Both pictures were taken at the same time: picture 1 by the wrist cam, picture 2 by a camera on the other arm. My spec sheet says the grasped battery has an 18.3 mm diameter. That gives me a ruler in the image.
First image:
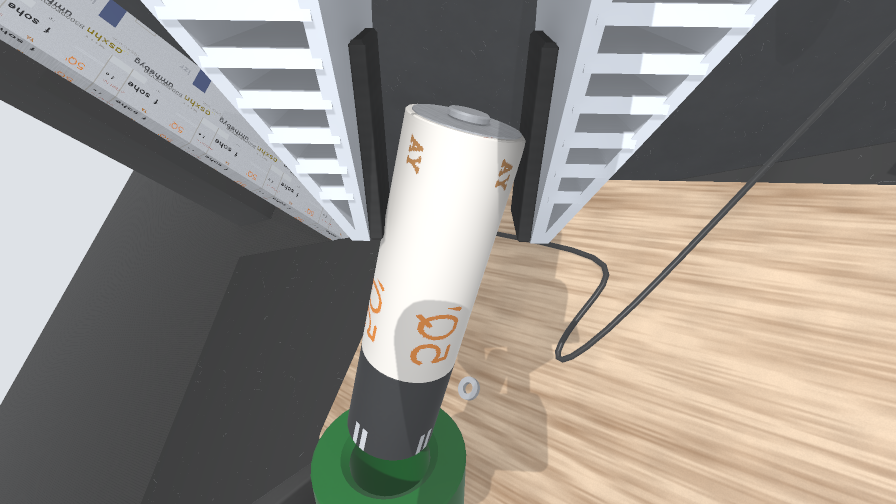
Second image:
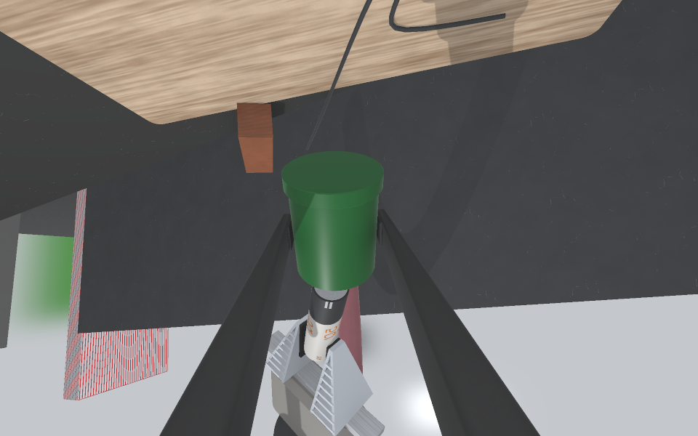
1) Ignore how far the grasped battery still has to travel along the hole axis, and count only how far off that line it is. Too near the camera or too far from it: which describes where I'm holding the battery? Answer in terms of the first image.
Too near the camera.
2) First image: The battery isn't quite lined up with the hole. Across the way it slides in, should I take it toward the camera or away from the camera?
away
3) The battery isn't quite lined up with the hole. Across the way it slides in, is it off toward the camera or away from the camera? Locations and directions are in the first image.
toward
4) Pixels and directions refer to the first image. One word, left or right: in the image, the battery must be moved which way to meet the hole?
left
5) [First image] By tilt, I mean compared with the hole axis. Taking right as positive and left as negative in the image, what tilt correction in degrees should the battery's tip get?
13°
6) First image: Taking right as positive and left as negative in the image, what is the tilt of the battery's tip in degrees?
-13°
